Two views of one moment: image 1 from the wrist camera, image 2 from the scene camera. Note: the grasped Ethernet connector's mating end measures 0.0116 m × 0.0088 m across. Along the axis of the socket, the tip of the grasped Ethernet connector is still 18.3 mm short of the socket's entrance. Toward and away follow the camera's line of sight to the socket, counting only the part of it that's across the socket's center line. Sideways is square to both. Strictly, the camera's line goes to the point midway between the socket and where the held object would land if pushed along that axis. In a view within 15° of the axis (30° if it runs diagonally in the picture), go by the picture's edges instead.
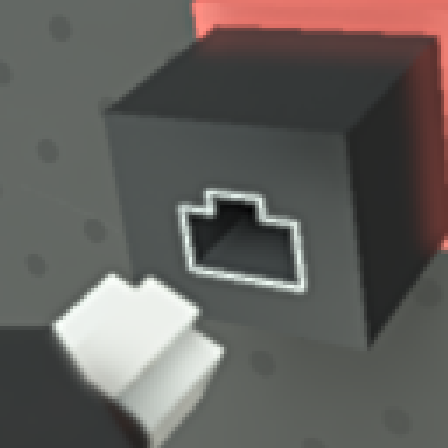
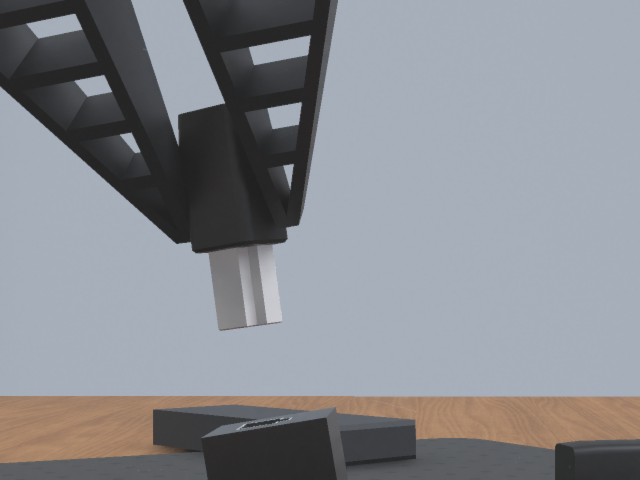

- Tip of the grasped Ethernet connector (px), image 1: (157, 335)
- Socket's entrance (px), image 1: (241, 247)
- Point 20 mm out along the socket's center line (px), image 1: (138, 357)
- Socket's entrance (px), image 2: (260, 423)
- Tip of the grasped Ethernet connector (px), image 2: (251, 326)
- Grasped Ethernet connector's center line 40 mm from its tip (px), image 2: (223, 117)
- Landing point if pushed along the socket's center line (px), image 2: (267, 423)
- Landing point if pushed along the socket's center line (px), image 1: (250, 236)
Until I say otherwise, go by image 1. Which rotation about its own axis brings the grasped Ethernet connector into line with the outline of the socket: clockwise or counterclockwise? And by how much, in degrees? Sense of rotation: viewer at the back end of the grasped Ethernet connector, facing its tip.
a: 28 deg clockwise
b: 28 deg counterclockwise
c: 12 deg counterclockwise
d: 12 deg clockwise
b
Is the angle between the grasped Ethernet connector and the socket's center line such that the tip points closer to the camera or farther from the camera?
Farther
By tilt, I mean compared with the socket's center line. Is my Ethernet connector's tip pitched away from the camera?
Yes.
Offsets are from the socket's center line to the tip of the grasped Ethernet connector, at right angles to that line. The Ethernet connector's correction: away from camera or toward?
Away from the camera.
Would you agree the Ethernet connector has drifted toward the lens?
Yes
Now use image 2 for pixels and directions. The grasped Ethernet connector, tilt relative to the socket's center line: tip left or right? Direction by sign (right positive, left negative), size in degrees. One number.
-2
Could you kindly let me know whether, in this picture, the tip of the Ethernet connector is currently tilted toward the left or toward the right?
The tip is tilted toward the left.
